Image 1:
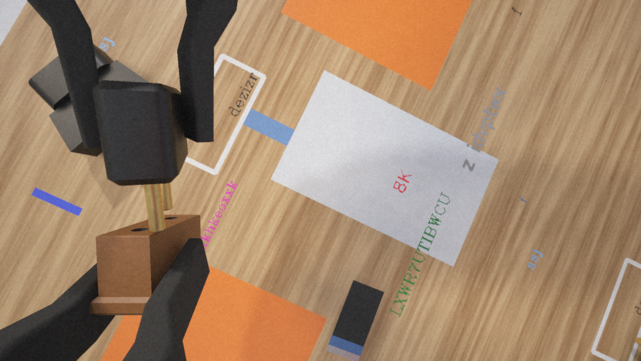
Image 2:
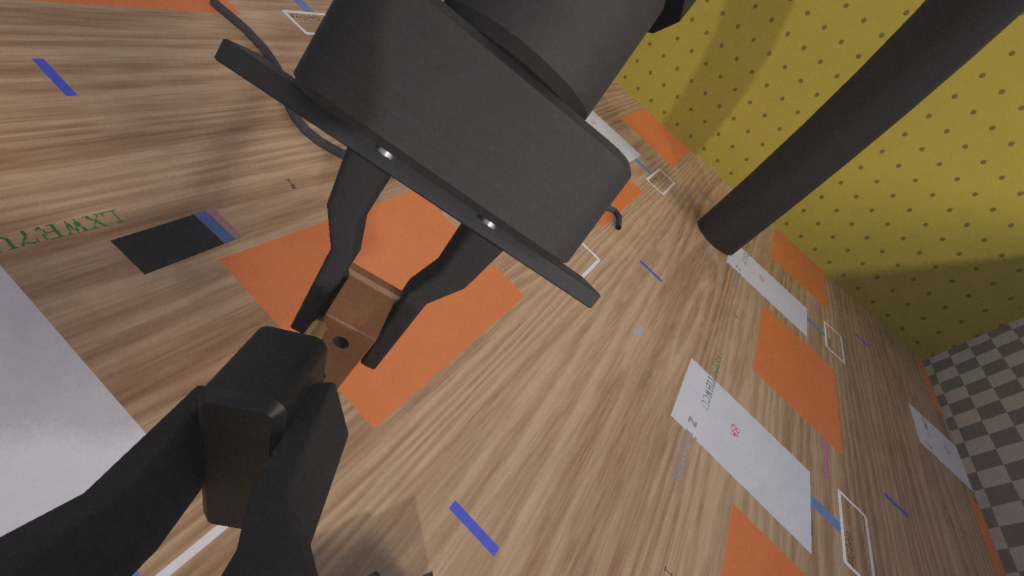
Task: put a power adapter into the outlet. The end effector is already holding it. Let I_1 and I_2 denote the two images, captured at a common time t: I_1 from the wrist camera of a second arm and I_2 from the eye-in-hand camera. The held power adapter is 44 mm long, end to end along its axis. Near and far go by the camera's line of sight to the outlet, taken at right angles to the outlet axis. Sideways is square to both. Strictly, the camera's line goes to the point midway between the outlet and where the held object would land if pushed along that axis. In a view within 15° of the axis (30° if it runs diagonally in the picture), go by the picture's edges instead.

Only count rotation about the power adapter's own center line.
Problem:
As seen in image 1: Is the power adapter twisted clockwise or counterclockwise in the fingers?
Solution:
clockwise
